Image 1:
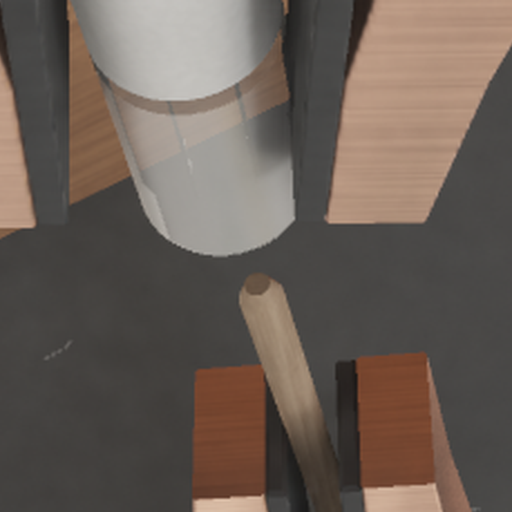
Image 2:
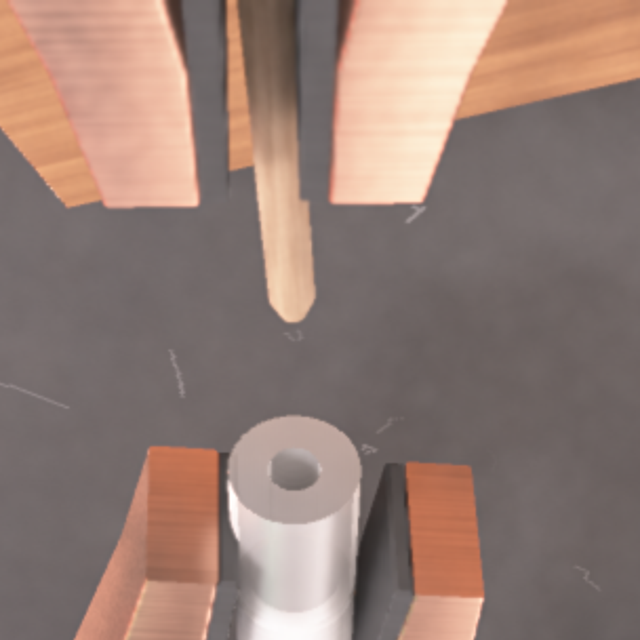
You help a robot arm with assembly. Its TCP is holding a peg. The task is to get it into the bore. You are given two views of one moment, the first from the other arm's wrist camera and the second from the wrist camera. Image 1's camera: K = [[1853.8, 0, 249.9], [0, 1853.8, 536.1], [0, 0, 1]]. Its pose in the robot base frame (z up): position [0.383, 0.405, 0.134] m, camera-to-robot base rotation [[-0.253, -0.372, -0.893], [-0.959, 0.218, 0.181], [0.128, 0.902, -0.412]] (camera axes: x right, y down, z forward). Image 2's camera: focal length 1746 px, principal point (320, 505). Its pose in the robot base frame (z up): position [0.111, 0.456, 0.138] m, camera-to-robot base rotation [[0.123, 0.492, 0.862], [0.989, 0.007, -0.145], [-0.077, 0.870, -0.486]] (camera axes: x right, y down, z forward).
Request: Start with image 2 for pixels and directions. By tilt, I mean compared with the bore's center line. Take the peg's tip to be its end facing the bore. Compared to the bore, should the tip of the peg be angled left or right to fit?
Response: Left.

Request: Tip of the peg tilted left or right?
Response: Right

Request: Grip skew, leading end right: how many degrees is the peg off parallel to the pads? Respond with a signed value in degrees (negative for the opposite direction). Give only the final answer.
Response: 3

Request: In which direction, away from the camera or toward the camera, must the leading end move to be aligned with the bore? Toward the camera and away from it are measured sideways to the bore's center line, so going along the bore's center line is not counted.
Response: Toward

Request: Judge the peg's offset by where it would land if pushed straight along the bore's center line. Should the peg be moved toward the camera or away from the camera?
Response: toward the camera

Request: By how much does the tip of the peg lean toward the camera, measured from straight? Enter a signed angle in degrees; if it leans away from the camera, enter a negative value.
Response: -3°

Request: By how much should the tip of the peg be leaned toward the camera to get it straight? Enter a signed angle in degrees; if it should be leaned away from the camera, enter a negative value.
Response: 3°
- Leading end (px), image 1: (257, 284)
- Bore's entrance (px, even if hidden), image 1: (224, 177)
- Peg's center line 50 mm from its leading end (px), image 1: (330, 498)
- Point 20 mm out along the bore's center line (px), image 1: (253, 290)
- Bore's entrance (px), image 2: (294, 469)
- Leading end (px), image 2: (293, 312)
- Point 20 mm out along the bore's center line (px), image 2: (294, 345)
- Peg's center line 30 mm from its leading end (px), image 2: (272, 80)
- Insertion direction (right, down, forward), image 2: [-0.01, 0.56, 0.83]
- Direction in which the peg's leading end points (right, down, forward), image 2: [0.04, 0.51, 0.86]
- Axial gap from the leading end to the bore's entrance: 2.26 cm
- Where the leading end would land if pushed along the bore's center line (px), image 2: (293, 454)
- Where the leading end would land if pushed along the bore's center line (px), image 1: (224, 156)

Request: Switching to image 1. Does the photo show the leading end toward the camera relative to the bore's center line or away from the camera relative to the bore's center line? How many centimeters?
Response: Away, 0.19 cm

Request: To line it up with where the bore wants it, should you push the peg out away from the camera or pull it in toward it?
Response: Pull in
